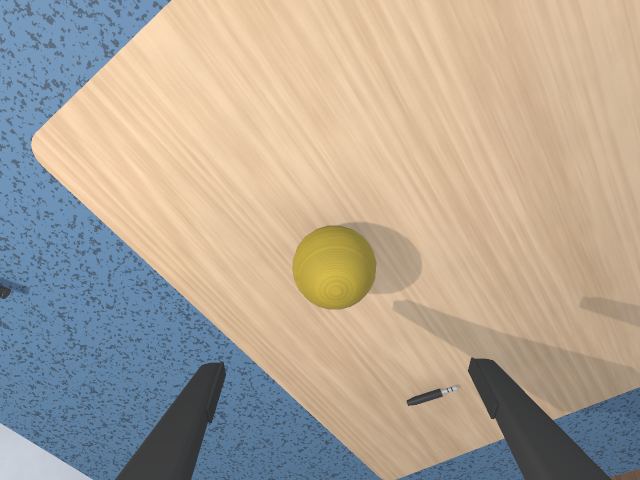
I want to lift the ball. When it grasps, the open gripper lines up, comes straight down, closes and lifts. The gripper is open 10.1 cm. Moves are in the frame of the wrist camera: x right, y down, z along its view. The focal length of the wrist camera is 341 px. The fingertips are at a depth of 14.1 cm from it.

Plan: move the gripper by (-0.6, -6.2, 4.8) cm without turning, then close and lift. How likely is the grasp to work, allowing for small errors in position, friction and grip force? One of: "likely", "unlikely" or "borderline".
unlikely

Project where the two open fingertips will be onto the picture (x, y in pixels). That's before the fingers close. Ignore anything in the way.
(239, 223) and (420, 220)
